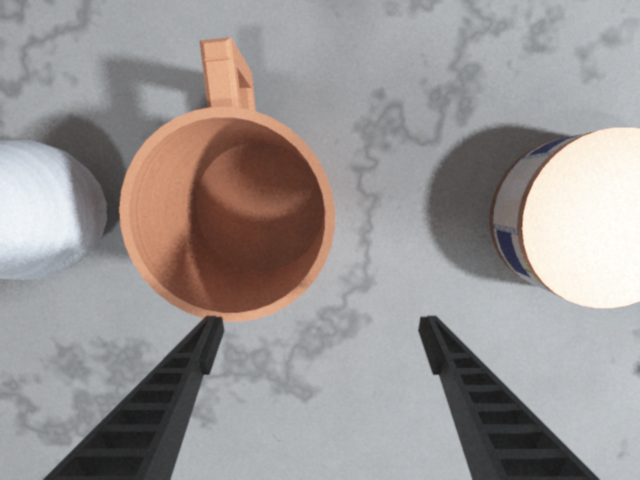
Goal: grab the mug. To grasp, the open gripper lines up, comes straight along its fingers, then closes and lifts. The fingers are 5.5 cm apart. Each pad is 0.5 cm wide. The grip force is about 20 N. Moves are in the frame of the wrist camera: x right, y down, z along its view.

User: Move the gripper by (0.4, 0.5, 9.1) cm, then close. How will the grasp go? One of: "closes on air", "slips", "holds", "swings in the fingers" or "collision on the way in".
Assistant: closes on air

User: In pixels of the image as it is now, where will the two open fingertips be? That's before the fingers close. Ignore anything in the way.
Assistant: (277, 293) and (381, 293)

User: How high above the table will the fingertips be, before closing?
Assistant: 2.0 cm
